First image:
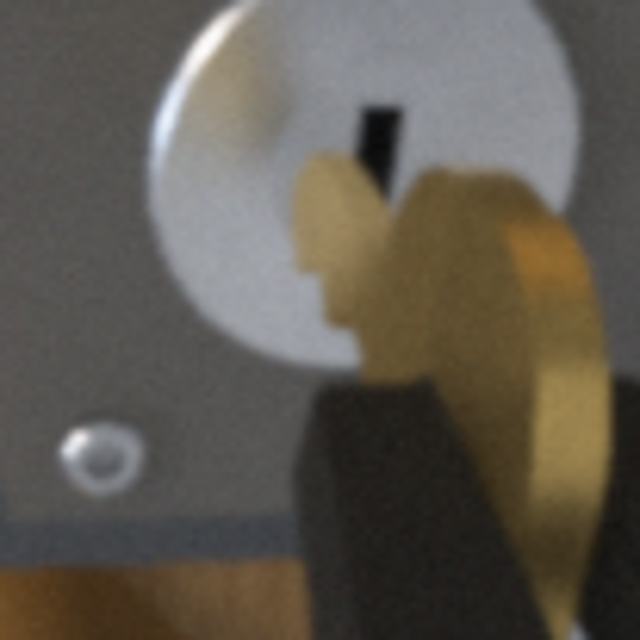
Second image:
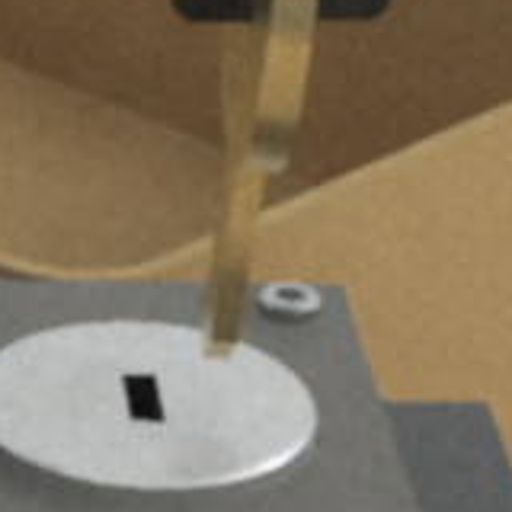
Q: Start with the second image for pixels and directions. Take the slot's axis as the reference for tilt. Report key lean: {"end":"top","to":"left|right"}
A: {"end":"top","to":"right"}
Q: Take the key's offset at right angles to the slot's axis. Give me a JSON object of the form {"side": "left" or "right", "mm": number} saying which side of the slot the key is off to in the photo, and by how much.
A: {"side": "right", "mm": 5.5}
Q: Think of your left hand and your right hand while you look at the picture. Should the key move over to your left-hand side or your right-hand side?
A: It should move over to the left-hand side.
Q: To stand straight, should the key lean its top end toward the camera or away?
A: away
